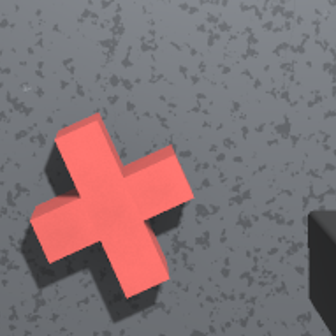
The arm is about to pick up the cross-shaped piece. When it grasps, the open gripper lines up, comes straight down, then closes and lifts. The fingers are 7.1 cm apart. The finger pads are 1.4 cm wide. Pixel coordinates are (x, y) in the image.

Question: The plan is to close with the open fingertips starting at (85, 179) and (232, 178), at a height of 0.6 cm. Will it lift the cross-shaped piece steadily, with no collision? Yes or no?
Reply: No
